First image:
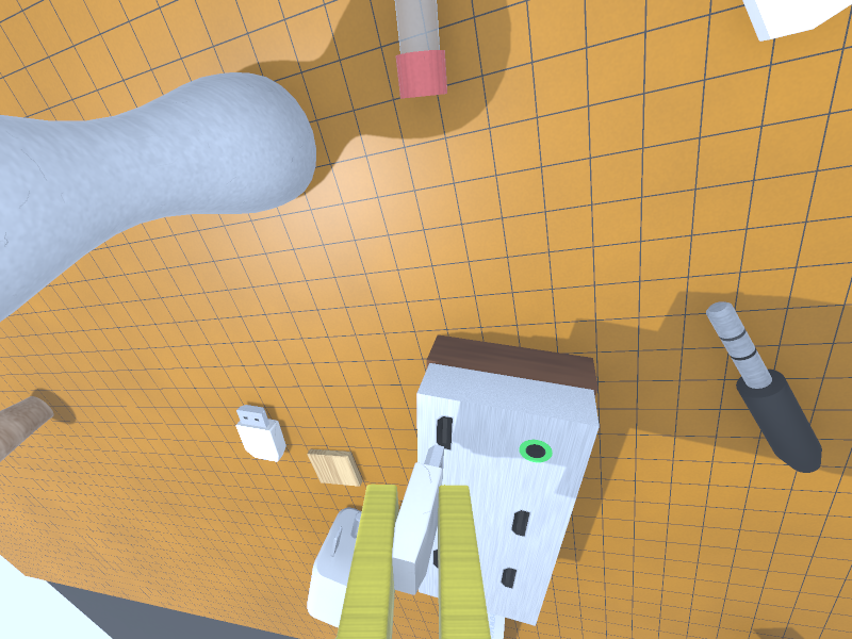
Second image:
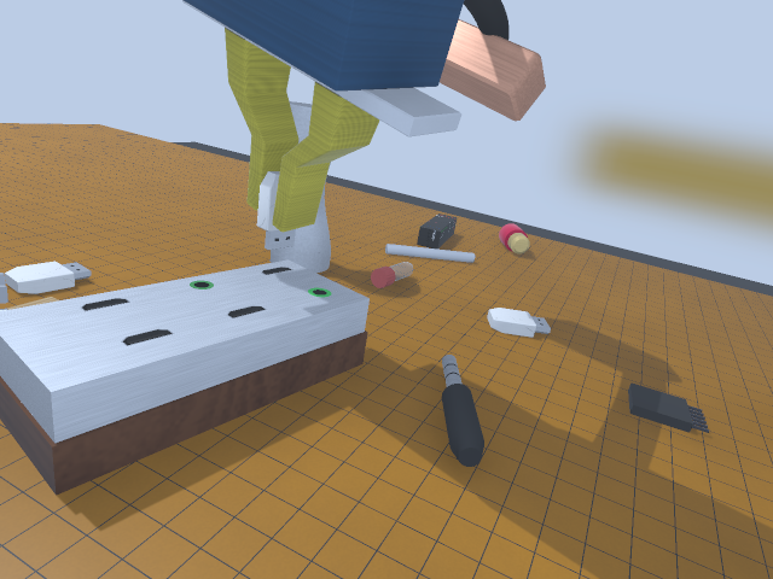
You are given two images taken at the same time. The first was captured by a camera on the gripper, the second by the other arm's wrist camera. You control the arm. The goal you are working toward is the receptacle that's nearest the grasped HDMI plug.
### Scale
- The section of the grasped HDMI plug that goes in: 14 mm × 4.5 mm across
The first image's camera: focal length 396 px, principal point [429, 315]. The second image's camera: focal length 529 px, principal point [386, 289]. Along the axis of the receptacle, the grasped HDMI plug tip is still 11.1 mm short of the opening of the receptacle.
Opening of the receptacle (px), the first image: [444, 432]
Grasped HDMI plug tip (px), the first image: [436, 460]
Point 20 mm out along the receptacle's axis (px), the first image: [428, 486]
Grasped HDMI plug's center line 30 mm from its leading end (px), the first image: [407, 565]
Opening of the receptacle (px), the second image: [276, 270]
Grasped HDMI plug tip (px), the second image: [278, 246]
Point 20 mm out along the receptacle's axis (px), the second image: [279, 227]
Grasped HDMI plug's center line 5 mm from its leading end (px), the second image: [279, 235]
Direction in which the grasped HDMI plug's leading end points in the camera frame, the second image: [-0.16, 0.92, 0.36]
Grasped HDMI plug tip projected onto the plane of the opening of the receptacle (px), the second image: [276, 270]
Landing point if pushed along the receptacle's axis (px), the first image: [444, 432]
